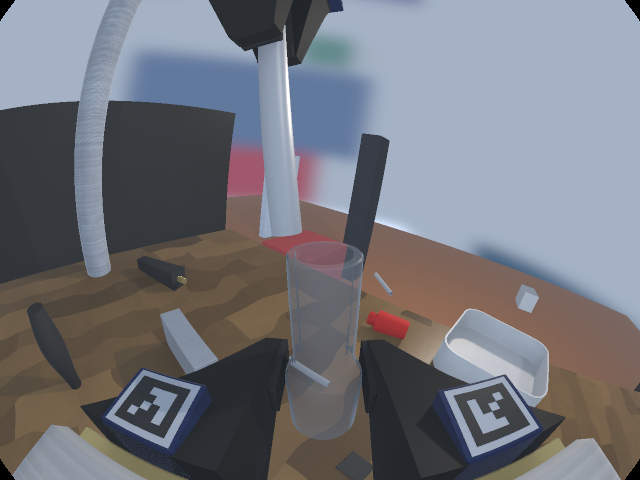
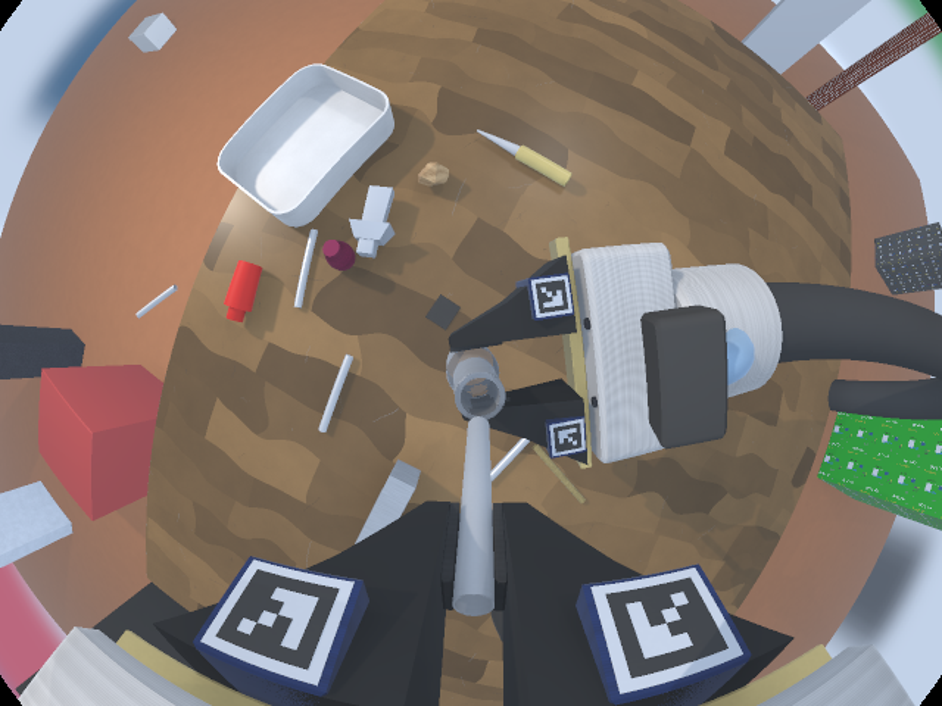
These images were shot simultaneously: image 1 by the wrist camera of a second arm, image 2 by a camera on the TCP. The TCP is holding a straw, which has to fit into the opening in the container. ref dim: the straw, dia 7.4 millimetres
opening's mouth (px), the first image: (324, 252)
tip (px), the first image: (286, 233)
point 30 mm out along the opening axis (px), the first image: (324, 119)
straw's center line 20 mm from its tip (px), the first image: (278, 149)
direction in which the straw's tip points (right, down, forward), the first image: [0.09, 0.97, 0.21]
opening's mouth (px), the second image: (480, 397)
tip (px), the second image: (478, 426)
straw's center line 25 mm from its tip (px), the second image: (477, 464)
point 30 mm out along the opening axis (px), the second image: (489, 427)
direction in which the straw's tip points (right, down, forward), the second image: [0.03, -0.25, 0.97]
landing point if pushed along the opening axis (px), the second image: (477, 422)
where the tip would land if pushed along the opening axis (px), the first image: (287, 248)
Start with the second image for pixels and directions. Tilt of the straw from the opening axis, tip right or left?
right
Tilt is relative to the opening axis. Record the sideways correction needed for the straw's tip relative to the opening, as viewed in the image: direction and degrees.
Left, 6°
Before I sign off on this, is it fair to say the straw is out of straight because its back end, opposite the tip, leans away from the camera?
Yes
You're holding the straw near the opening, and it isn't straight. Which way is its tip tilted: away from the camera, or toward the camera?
toward
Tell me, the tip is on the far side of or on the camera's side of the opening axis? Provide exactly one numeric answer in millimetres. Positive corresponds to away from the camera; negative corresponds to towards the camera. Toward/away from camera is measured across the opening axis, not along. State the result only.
8.8
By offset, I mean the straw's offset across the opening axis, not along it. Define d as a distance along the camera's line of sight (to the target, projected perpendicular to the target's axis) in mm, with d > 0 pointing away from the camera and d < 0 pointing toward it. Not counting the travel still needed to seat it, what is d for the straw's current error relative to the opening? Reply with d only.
8.8
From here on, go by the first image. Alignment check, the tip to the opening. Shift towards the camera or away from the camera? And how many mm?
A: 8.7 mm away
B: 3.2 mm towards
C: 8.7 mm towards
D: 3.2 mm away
B
